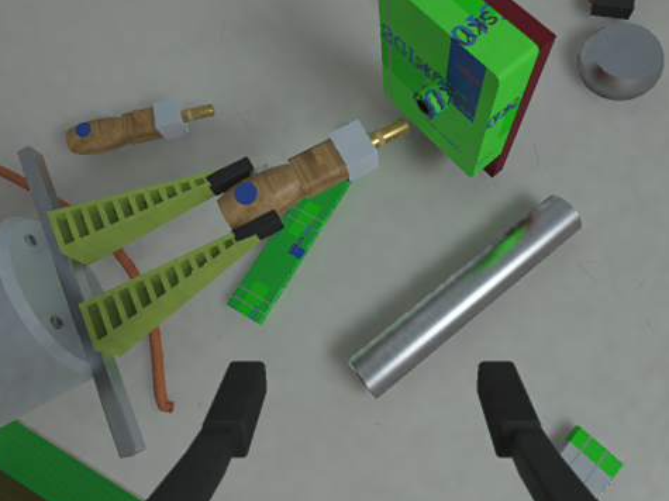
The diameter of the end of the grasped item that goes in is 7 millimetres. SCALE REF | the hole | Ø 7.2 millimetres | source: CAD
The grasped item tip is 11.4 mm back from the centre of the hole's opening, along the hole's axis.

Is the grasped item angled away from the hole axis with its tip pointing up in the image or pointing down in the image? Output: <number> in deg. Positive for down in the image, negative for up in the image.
11.0
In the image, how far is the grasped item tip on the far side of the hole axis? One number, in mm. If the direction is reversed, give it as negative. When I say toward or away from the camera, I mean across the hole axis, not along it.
-1.6
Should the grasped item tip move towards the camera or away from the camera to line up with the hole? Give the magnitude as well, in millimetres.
1.6 mm away
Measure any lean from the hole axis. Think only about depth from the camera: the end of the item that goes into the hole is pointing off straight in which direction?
Toward the camera
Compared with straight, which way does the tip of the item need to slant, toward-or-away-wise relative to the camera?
Away from the camera
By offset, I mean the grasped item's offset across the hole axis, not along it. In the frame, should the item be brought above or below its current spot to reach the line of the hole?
Above
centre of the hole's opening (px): [422, 106]
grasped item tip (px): [405, 124]
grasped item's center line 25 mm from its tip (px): [353, 151]
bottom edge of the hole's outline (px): [427, 113]
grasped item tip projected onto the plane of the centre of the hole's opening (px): [425, 108]
